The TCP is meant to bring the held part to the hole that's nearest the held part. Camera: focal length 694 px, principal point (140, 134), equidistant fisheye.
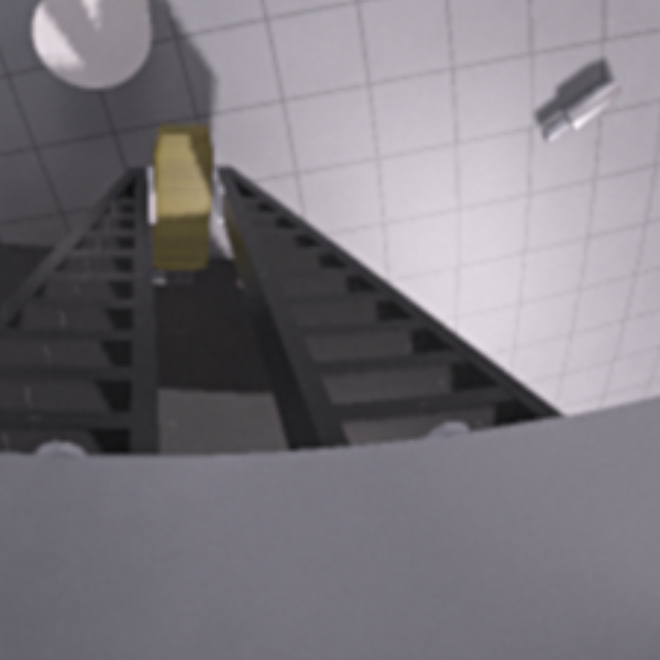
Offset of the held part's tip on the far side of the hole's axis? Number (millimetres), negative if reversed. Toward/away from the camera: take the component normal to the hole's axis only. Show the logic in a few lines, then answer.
Tip at (178, 281), hole at (153, 277)
Gap along the axis ≈ 2.1 mm
Pushed straight in, it lands at (178, 287)
Its miss has a component of 9.3 px towards the camera
Scale that way ≈ 2.39 px/mm
Offset = 9.3 / 2.39 = 3.9 mm
Final answer: -3.9

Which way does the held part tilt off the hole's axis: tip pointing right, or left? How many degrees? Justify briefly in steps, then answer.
Tip at (178, 281)
30 mm back along its center line: (182, 194)
If it were straight, that would be at (182, 192)
The difference has a component of 0.3 px left
At about 4.02 px/mm, that's 0.3 / 4.02 = 0.1 mm
Its rear end leans asin(0.1 / 30) = 0° that way
Final answer: 0°

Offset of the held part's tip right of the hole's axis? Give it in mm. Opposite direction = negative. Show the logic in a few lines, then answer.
Tip at (178, 281), hole at (153, 277)
Gap along the axis ≈ 2.1 mm
Pushed straight in, it lands at (178, 287)
Its miss has a component of 25.9 px right
Scale that way ≈ 3.59 px/mm
Offset = 25.9 / 3.59 = 7.2 mm
Final answer: 7.2
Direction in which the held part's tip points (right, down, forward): [0.01, 0.85, 0.53]
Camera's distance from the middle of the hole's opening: 19.6 cm
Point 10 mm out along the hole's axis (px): (153, 250)
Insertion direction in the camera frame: [0.00, 0.87, 0.50]
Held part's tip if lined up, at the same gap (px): (153, 271)
